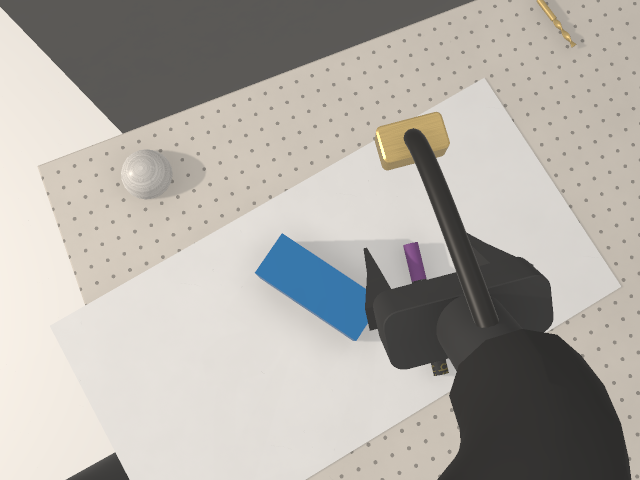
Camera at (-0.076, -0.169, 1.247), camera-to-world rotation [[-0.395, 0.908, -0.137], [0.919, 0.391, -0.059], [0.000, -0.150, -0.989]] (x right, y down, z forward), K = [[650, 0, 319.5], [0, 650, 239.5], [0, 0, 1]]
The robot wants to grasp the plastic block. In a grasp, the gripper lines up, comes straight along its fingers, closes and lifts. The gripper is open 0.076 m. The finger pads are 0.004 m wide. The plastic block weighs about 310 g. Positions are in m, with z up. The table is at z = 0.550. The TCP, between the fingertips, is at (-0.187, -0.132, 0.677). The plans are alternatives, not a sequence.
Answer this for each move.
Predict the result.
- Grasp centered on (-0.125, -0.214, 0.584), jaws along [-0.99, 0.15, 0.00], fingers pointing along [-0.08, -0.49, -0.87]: It's held firmly, and lifts cleanly.
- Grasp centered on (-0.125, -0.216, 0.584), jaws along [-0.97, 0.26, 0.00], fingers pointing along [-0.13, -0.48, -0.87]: It's held firmly, and lifts cleanly.
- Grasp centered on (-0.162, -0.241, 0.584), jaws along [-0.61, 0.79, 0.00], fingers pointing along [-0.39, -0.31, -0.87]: It slips out as the fingers close.
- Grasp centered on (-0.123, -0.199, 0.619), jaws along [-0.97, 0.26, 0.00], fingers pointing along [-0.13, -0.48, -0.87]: The fingers miss it, and close on air.
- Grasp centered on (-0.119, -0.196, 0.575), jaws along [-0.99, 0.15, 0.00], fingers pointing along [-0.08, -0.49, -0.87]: It's held firmly, and lifts cleanly.
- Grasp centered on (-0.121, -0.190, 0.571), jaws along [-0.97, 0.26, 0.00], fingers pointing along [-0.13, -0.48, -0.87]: It's held firmly, and lifts cleanly.
